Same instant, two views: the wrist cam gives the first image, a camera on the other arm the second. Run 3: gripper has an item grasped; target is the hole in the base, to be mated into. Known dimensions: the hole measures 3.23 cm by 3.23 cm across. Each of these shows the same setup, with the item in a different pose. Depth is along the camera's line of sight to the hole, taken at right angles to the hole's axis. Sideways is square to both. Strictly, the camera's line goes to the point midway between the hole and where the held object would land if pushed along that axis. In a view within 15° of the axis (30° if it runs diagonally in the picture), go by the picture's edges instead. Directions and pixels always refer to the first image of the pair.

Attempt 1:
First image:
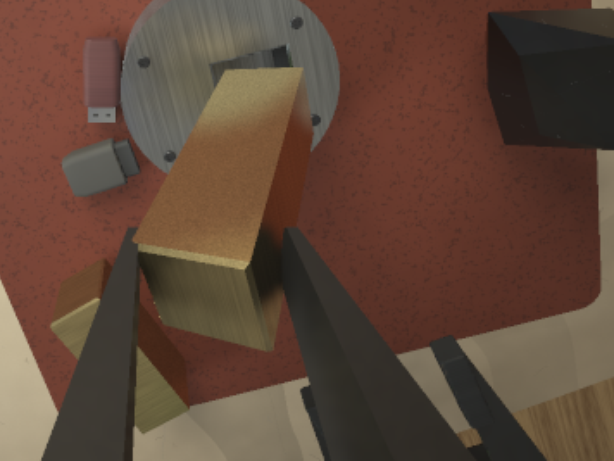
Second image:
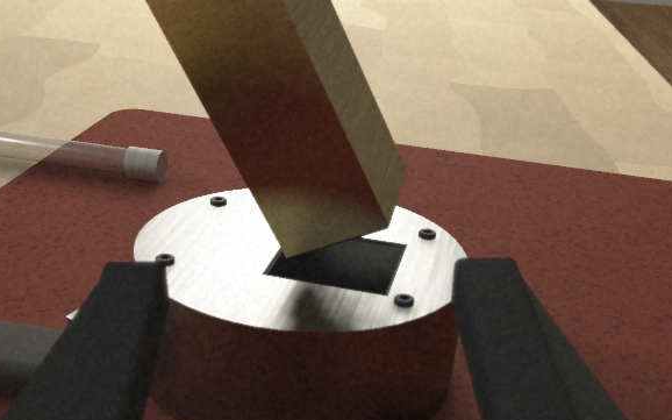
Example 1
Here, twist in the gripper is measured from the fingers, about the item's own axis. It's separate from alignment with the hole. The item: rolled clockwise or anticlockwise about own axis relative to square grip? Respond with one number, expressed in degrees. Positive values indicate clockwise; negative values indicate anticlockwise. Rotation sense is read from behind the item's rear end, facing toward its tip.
-16.4
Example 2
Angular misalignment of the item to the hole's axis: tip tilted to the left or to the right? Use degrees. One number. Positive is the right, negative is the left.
25.0
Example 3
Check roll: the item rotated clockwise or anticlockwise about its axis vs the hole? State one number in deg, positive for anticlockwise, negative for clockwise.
-1.0
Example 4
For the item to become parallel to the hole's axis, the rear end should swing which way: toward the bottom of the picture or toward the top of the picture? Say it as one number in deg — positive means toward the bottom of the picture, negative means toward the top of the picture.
-14.4
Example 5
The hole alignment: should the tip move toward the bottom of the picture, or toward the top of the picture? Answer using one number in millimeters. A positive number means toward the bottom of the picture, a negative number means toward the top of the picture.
0.8

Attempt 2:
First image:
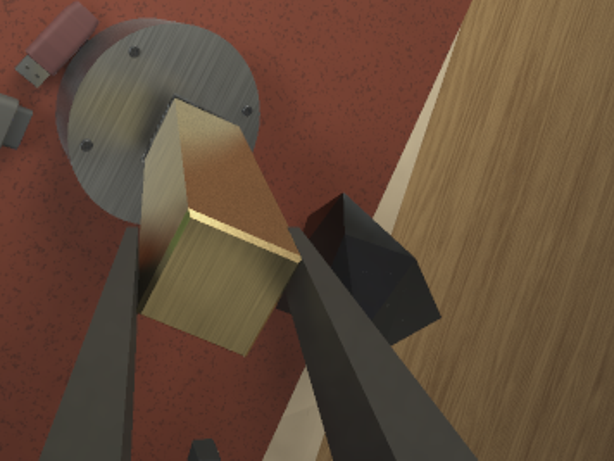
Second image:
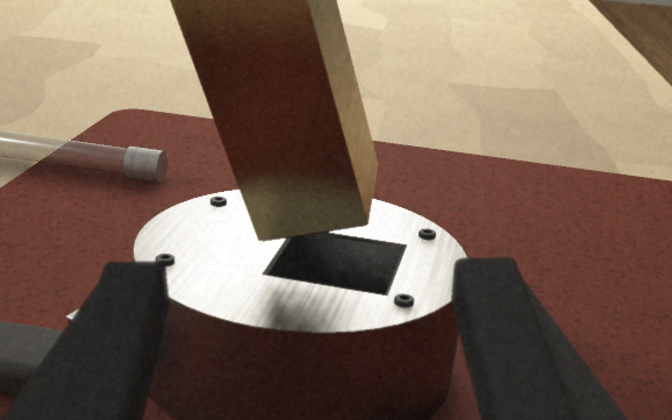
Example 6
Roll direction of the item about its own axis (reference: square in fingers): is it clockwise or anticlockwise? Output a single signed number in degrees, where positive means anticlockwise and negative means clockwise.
-24.8
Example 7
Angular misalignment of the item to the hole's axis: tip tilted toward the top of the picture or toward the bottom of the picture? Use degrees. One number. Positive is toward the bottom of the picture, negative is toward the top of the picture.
-15.4
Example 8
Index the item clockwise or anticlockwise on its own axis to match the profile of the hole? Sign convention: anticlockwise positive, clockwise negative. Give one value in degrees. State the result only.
-4.8
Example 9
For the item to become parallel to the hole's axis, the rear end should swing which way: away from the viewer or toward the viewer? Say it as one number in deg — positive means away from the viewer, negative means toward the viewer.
14.1
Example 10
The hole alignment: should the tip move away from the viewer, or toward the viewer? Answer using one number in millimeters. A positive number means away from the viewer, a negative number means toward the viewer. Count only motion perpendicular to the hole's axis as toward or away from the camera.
6.5

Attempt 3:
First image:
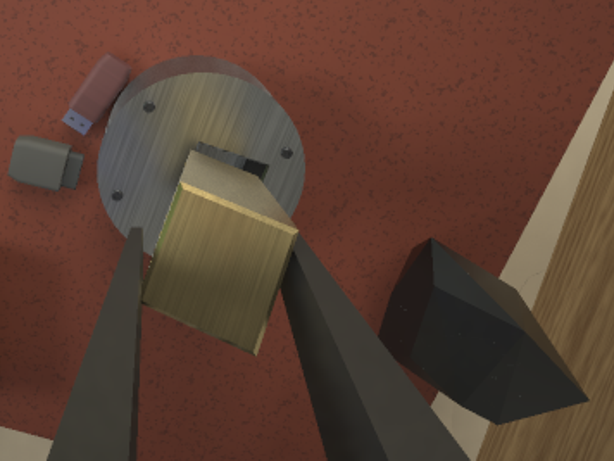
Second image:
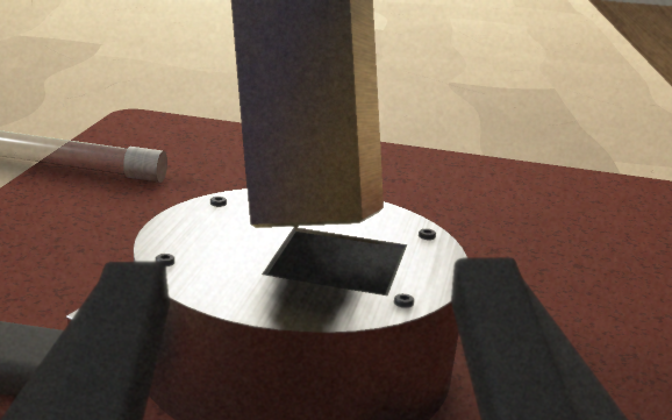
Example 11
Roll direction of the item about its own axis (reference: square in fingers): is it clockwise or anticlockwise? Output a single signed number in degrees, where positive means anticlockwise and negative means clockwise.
-21.0
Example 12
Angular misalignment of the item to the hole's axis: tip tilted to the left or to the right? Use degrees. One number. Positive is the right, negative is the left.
1.2
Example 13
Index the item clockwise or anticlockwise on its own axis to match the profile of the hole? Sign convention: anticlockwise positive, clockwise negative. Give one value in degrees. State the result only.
0.8
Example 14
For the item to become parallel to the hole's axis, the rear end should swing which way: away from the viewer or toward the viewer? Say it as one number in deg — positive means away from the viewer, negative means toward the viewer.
19.2
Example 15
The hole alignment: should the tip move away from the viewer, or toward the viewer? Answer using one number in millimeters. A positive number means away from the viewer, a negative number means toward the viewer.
2.9

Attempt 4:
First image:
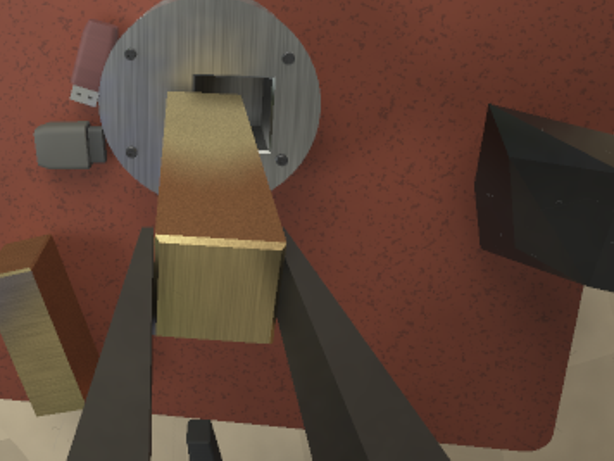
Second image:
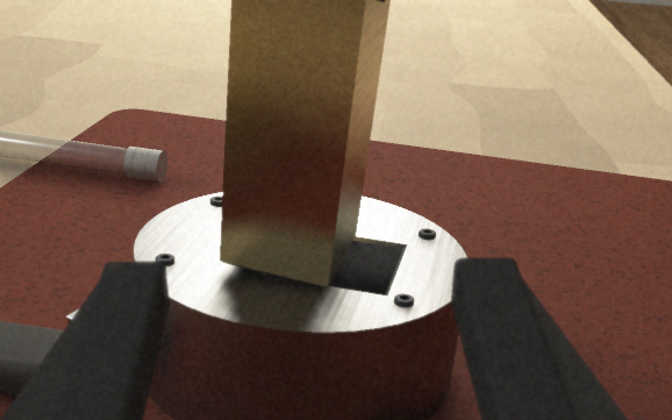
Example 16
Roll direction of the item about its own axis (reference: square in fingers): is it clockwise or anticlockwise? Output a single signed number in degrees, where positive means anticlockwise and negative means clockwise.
-1.8
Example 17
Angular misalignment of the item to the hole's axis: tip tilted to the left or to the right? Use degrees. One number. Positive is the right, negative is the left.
-2.9
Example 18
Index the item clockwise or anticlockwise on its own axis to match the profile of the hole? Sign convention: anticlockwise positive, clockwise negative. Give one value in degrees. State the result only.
2.1
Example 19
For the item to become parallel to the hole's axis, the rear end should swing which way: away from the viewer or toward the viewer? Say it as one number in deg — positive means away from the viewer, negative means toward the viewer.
-5.4
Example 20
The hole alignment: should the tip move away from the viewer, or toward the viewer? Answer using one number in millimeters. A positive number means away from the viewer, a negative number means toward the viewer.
-3.4

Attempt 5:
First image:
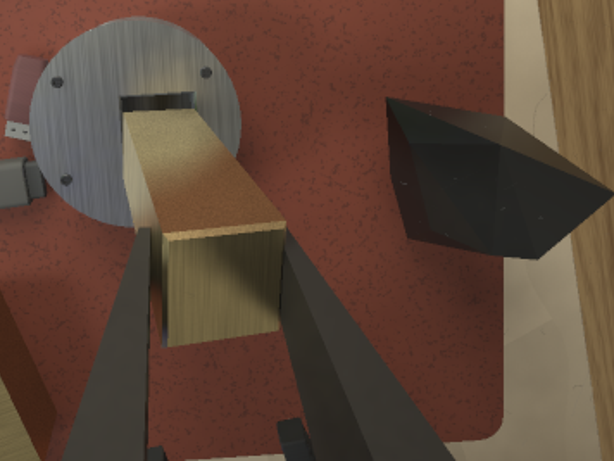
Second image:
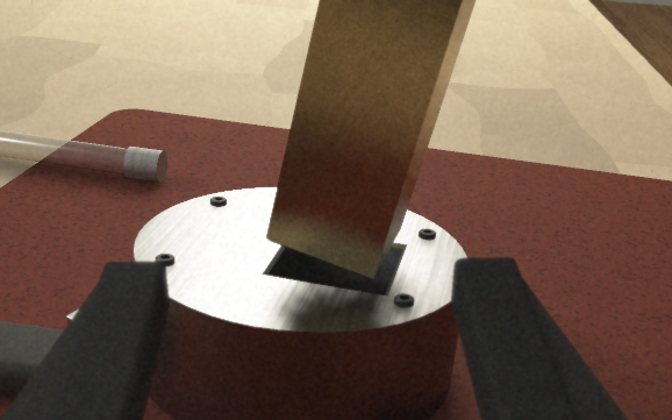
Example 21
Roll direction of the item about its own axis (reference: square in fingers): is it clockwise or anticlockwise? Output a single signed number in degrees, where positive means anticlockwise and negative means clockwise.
-0.4
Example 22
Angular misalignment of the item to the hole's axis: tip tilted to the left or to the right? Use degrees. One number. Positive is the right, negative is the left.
-10.7
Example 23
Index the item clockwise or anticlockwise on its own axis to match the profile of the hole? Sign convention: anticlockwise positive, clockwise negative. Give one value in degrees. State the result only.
3.8
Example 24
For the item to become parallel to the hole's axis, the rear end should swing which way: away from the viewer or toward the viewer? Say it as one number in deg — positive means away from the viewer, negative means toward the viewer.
-3.9
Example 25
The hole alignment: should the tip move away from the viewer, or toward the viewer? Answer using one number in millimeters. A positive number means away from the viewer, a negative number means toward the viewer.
-2.9
